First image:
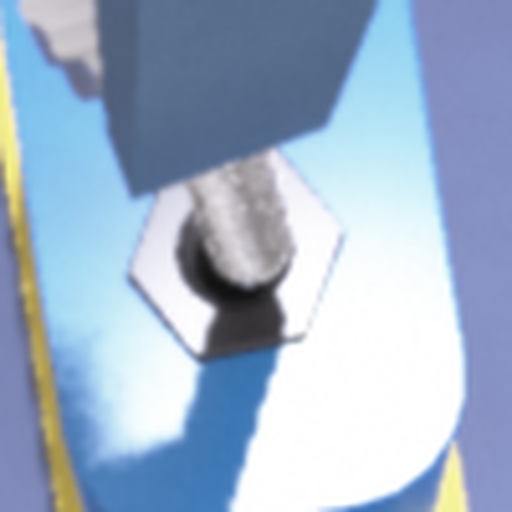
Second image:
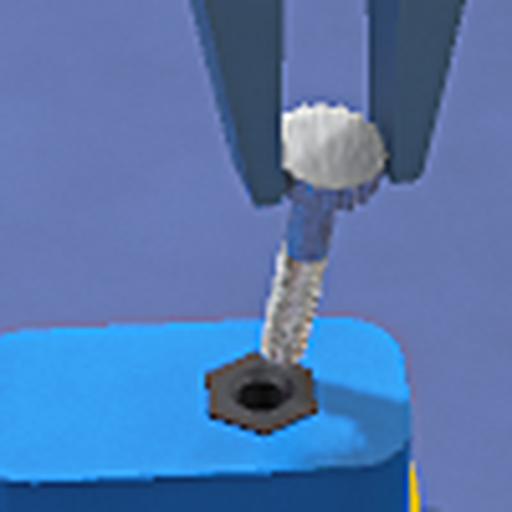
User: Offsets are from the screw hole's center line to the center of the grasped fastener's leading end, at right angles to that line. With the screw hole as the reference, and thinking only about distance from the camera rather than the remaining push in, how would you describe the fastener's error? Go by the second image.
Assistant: Further from the camera than the target
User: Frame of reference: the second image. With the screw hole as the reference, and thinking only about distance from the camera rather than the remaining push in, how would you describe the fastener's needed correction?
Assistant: Closer to the camera
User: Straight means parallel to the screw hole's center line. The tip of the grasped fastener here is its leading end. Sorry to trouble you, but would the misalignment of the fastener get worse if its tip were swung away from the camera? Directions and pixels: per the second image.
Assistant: Yes
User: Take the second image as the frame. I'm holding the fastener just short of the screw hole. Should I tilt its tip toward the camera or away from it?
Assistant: Toward the camera.
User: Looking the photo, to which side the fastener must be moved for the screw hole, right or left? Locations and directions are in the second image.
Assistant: Left
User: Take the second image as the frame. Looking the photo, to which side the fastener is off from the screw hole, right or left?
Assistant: Right
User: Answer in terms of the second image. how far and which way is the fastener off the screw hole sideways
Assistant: 4 mm right
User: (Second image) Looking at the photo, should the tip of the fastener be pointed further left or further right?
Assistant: It should be pointed further right.
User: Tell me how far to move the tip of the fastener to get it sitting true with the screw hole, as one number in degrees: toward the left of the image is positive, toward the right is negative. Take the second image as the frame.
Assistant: -8°
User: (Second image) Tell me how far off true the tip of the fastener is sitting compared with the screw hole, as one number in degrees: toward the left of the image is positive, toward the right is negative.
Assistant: 8°
